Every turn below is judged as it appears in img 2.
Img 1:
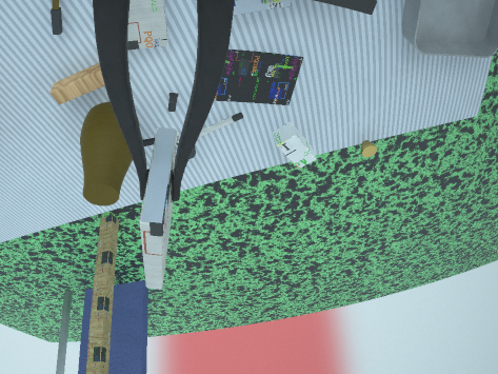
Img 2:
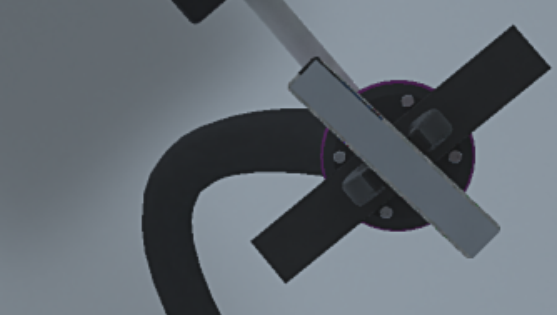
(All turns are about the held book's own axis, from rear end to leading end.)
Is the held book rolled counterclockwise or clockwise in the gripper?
Counterclockwise
